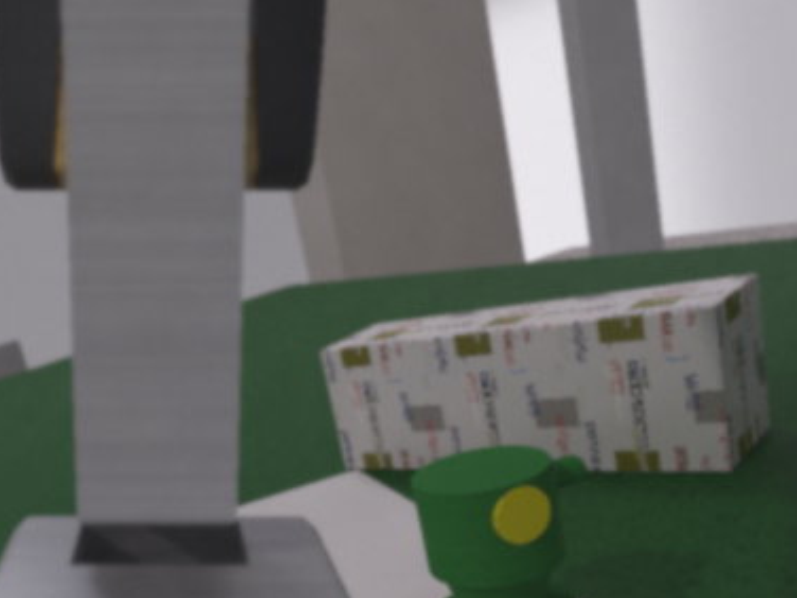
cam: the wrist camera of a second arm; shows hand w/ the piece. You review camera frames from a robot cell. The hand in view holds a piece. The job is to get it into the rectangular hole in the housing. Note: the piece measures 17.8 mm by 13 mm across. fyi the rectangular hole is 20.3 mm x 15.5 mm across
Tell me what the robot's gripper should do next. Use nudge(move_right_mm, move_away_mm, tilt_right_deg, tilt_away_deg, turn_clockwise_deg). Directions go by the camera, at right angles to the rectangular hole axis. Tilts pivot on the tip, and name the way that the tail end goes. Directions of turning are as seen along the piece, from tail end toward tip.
nudge(0.3, 0.4, 0, 0, 0)

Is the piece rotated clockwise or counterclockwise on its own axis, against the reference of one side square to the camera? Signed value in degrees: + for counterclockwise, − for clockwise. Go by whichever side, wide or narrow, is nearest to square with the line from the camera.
-1
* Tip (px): [157, 509]
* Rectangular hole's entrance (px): [160, 542]
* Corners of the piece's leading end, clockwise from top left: [91, 495], [224, 495], [230, 524], [83, 524]
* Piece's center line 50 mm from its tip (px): [155, 44]
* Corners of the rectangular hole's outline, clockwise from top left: [81, 521], [239, 521], [249, 565], [69, 565]
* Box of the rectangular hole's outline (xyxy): [69, 521, 249, 565]
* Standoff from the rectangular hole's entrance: 4 mm
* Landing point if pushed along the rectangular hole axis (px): [157, 543]
